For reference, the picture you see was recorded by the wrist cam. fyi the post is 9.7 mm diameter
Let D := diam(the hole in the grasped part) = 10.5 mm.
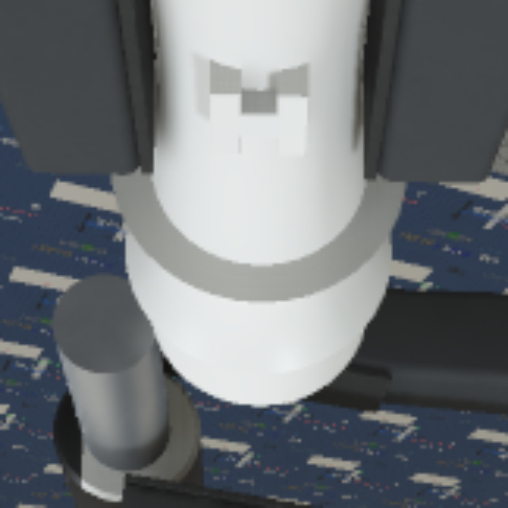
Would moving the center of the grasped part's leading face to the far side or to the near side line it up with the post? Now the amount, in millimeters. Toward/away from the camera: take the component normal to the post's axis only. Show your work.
Leading end at (258, 304), post at (104, 323)
Gap along the axis ≈ 0.6 mm
Pushed straight on, it lands at (258, 307)
Its miss has a component of 7.4 px to the far side
Scale that way ≈ 10.18 px/mm
Offset = 7.4 / 10.18 = 0.7 mm
=> 0.7 mm to the near side
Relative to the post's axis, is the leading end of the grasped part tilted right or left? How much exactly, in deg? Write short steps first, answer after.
Leading end at (258, 304)
30 mm back along its center line: (259, 103)
If it were straight, that would be at (265, 120)
The difference has a component of 4.7 px left
At about 13.73 px/mm, that's 4.7 / 13.73 = 0.3 mm
Its rear end leans asin(0.3 / 30) = 1° that way, so its leading end points right
=> 1° right
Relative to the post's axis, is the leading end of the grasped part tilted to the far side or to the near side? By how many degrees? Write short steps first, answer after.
If it were straight, the grasped part would be seen about 25° from end-on
It's seen about 28° from end-on
Its rear end leans 28 - 25 = 3° to the far side, so its leading end points to the near side
=> 3° to the near side
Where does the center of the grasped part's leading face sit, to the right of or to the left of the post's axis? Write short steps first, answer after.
Leading end at (258, 304), post at (104, 323)
Gap along the axis ≈ 0.6 mm
Pushed straight on, it lands at (258, 307)
Its miss has a component of 154.7 px right
Scale that way ≈ 10.73 px/mm
Offset = 154.7 / 10.73 = 14.4 mm
=> right
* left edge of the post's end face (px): (52, 326)
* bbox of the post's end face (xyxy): [52, 274, 156, 373]
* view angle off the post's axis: 25°
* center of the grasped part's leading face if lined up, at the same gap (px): (104, 321)
